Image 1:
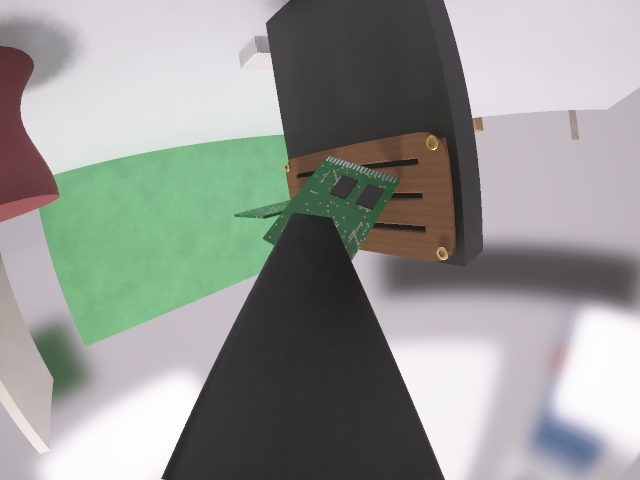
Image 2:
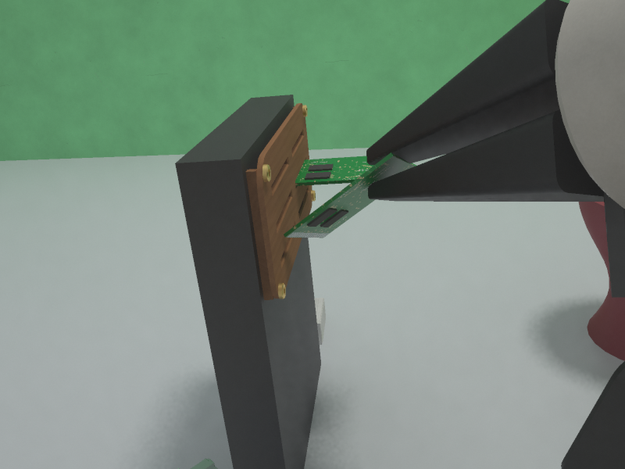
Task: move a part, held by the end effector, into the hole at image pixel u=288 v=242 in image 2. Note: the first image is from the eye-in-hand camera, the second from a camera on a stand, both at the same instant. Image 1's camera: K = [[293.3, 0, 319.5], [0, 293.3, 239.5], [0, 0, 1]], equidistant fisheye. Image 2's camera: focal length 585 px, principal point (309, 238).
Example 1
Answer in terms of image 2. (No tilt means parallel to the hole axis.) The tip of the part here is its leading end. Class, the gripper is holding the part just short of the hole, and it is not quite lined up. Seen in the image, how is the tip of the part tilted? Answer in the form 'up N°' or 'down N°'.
down 32°
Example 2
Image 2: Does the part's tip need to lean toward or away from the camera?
It needs to lean toward the camera.
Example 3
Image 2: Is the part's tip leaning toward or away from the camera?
It's leaning away from the camera.
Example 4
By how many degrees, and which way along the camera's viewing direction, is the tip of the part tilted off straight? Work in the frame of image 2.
15° away from the camera
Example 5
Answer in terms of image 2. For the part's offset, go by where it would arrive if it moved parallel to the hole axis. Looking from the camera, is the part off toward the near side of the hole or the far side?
Far side
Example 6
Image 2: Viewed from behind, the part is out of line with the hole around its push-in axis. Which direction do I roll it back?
Counterclockwise
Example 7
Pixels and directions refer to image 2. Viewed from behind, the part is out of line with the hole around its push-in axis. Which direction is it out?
Clockwise
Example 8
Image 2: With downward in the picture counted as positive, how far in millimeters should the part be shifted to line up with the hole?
+2.6 mm
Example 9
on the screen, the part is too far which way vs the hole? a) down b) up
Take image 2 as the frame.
b
